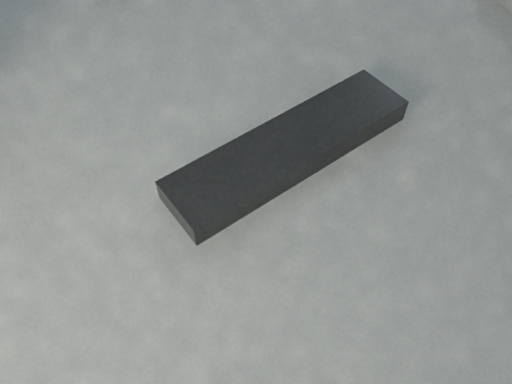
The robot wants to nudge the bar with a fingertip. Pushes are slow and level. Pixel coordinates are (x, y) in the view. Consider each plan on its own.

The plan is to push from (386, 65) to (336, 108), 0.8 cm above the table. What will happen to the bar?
It slides along with almost no turn.

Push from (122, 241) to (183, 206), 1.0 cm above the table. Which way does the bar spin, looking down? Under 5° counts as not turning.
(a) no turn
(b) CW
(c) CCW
a

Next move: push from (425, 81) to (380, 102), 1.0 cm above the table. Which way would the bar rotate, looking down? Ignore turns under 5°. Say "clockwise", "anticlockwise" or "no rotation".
no rotation
